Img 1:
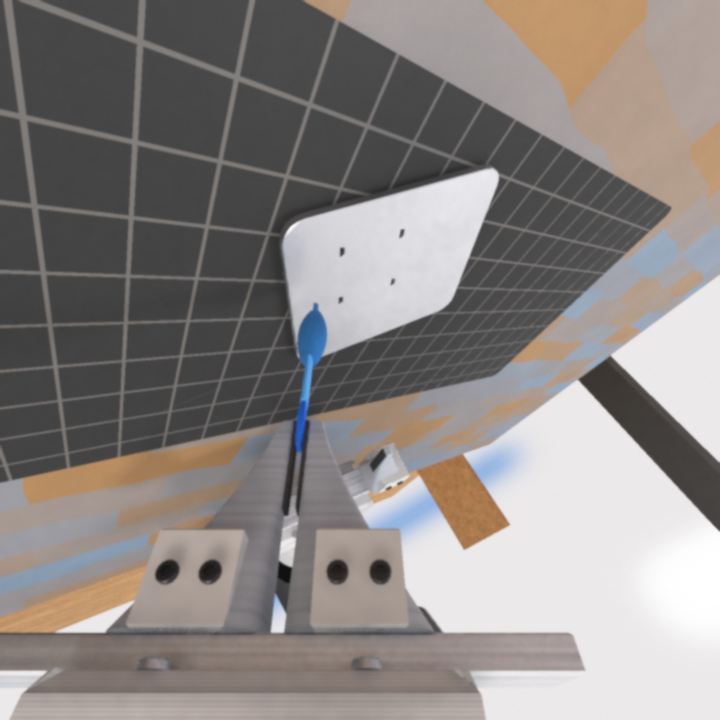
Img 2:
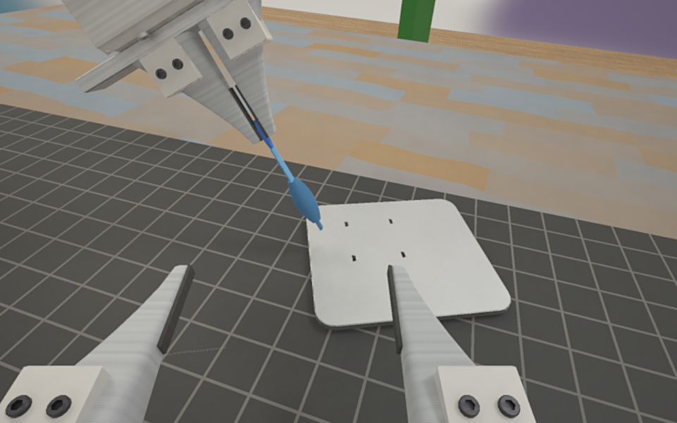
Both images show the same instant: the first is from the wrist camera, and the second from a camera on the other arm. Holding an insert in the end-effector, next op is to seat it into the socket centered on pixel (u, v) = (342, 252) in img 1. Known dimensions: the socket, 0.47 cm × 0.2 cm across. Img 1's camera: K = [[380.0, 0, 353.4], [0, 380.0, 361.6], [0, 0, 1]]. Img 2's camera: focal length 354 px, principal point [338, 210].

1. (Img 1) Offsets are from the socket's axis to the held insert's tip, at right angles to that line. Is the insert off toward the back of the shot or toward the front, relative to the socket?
Toward the back
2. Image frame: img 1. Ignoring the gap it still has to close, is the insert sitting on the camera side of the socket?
No
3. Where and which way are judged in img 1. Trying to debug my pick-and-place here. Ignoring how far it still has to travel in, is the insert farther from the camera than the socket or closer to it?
Farther
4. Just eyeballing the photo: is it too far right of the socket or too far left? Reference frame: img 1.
It's too far left.
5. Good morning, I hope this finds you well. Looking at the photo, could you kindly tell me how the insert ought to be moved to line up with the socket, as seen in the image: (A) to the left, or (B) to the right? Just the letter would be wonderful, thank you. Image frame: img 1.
B
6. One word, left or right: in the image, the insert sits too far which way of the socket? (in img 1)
left
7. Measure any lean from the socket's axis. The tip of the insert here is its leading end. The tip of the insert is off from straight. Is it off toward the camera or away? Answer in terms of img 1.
away
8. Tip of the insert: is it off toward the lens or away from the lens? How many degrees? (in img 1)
Away from the lens, 25.0°
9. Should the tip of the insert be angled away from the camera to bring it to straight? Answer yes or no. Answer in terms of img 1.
no
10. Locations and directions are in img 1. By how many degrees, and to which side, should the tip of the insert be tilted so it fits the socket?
18.9° to the left
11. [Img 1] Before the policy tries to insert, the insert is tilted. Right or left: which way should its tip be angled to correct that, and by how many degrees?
Left, 18.9 degrees
